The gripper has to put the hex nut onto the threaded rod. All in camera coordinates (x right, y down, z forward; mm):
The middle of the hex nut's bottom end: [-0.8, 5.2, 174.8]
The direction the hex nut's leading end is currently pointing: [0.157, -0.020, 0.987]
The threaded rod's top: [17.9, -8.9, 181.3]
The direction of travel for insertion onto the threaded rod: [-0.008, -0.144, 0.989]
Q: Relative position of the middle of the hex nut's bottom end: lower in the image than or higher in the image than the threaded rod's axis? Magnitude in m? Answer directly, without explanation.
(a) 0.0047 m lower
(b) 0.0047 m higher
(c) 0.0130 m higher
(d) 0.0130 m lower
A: d

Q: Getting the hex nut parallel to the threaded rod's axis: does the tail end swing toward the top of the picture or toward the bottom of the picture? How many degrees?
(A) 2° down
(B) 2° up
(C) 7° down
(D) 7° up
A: C

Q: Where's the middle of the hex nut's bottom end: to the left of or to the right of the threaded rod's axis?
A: Left

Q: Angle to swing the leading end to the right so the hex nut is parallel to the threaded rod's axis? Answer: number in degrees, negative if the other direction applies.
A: -10
